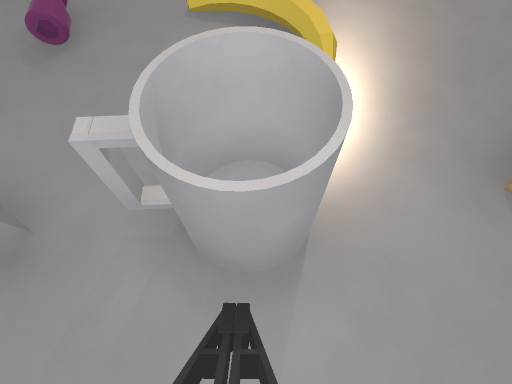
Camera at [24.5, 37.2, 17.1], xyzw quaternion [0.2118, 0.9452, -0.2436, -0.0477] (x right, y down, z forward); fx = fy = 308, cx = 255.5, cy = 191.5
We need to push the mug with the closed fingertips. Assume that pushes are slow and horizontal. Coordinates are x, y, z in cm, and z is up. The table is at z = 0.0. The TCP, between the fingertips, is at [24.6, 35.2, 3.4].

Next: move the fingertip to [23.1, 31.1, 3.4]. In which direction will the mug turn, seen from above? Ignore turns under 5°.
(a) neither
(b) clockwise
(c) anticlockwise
a

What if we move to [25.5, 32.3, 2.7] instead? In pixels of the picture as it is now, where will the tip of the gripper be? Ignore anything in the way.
[197, 263]

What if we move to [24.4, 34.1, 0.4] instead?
[237, 298]
